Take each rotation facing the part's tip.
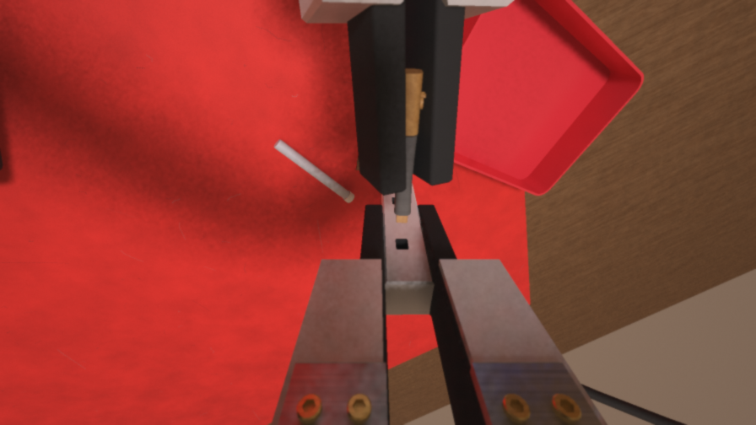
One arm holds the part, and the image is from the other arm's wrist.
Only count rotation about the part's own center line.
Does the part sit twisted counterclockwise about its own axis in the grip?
Yes
